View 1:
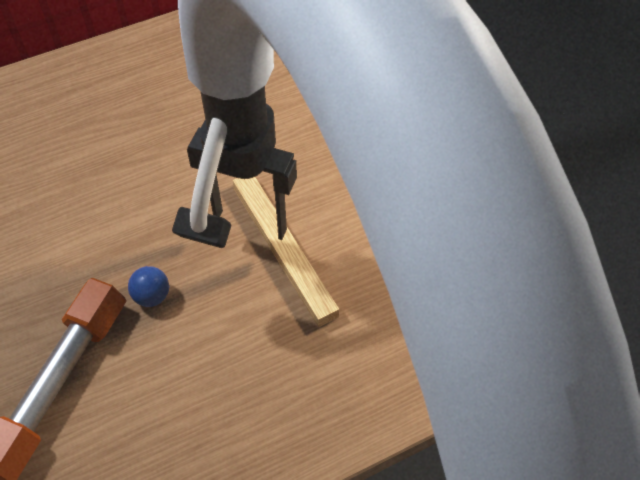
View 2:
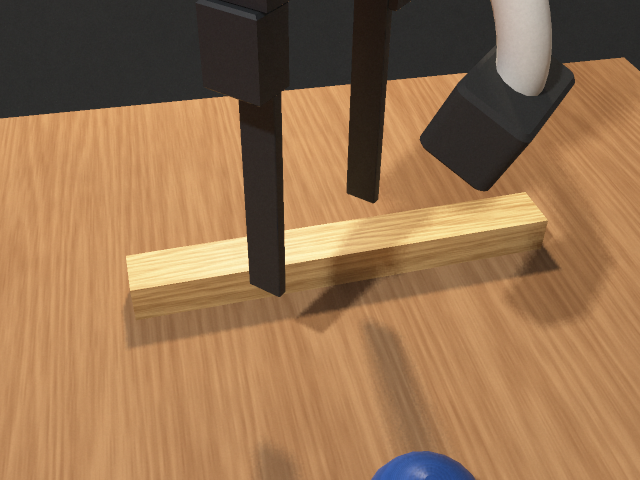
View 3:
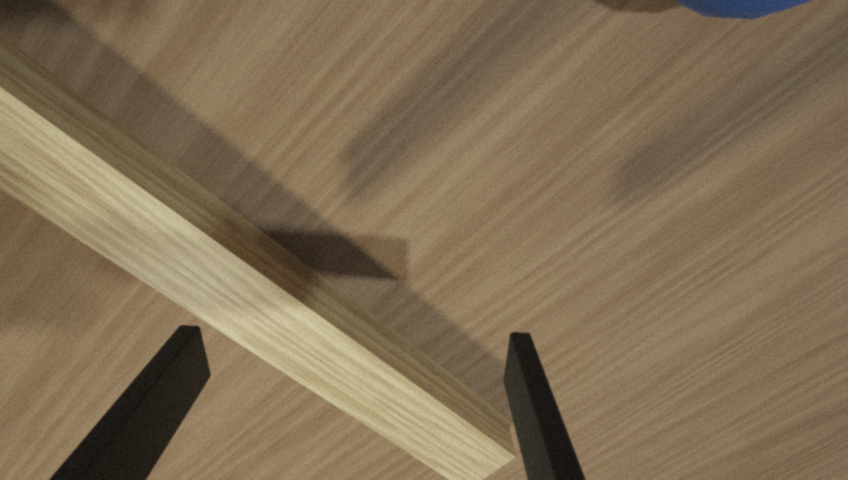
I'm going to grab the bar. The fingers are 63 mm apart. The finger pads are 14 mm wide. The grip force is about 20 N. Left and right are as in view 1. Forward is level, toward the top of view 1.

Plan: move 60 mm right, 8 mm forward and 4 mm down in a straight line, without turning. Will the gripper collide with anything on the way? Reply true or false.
false
